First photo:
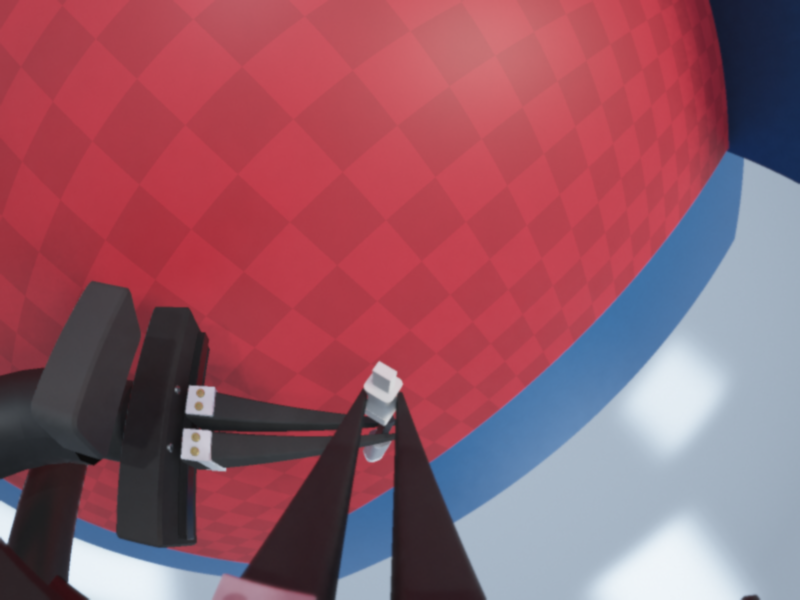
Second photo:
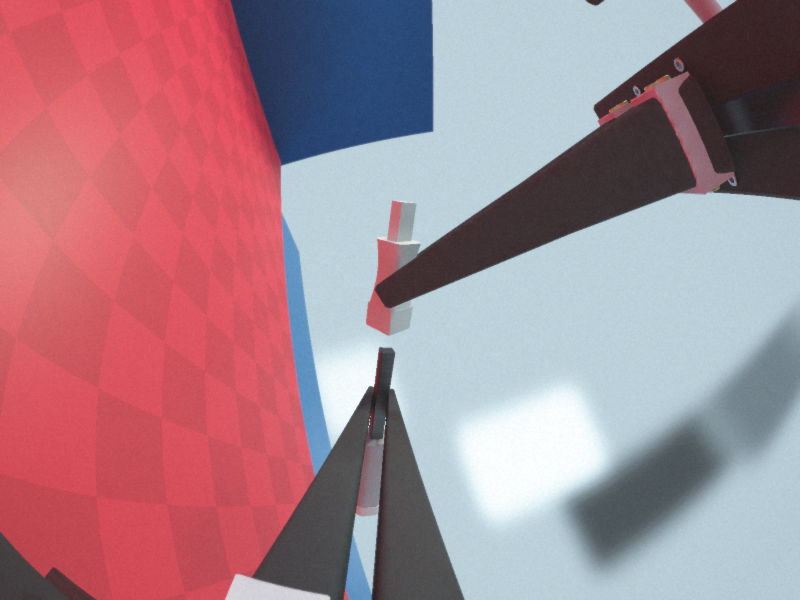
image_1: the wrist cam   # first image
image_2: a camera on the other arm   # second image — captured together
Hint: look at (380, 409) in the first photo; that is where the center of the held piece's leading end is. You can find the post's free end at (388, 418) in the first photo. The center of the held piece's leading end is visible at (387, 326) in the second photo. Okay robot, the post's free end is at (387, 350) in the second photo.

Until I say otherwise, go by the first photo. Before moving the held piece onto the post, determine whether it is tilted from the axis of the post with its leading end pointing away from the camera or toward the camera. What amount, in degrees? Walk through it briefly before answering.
If it were straight, the held piece would be seen about 19° from end-on
It's seen about 18° from end-on
Its tail end leans 19 - 18 = 1° toward the camera, so its leading end points away from the camera
So: away, 1°

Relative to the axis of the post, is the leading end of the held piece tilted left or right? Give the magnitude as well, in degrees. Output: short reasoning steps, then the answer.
Leading end at (380, 409)
30 mm back along its center line: (383, 387)
If it were straight, that would be at (388, 387)
The difference has a component of 5.1 px left
At about 2.42 px/mm, that's 5.1 / 2.42 = 2.1 mm
Its tail end leans asin(2.1 / 30) = 4° that way, so its leading end points right
So: right, 4°

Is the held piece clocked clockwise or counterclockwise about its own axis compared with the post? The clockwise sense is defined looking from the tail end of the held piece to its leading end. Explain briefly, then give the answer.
Across its leading end, its midline runs from (370, 403) to (391, 416)
Matched to the post, that would run from (375, 399) to (385, 420)
So it's rolled about 34° counterclockwise
So: counterclockwise

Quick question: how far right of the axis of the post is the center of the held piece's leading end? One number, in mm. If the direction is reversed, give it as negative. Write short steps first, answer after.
Leading end at (380, 409), post at (388, 418)
Gap along the axis ≈ 12.3 mm
Pushed straight on, it lands at (378, 417)
Its miss has a component of 10.1 px left
Scale that way ≈ 1.89 px/mm
Offset = 10.1 / 1.89 = 5.3 mm
So: -5.3

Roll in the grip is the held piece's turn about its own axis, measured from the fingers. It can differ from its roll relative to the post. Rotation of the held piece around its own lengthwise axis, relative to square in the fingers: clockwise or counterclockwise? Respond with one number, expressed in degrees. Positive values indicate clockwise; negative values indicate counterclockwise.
+27
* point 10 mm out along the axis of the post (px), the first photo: (391, 412)
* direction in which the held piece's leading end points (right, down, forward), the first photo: [-0.08, 0.61, 0.79]
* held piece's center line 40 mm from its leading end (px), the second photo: (402, 219)
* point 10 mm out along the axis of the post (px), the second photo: (390, 327)
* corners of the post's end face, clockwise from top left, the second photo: (378, 347), (392, 347), (395, 353), (381, 353)
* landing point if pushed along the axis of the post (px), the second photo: (383, 355)

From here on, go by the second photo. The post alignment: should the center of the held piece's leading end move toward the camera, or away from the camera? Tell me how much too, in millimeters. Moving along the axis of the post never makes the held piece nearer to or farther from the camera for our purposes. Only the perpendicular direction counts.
away, 5.5 mm

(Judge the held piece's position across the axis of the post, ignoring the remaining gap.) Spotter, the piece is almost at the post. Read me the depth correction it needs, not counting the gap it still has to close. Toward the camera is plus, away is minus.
-5.5 mm
